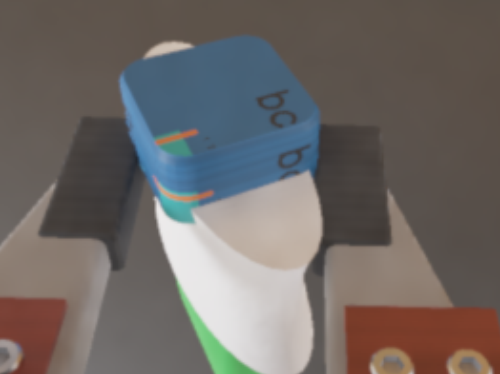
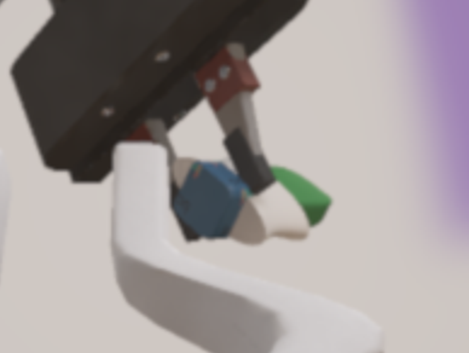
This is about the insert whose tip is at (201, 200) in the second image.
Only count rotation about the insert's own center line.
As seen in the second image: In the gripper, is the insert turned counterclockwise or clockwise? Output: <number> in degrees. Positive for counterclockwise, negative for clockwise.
27

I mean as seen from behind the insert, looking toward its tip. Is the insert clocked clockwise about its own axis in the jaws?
Yes
